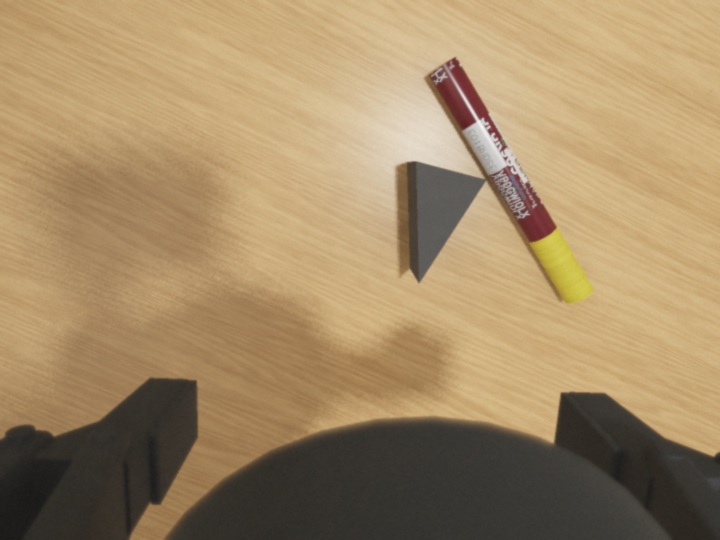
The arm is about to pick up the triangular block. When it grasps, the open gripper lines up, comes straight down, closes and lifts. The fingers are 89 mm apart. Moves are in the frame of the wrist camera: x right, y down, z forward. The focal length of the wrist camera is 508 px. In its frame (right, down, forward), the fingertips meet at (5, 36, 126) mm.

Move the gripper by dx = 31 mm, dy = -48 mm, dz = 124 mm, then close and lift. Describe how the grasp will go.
It's held firmly, and lifts cleanly.
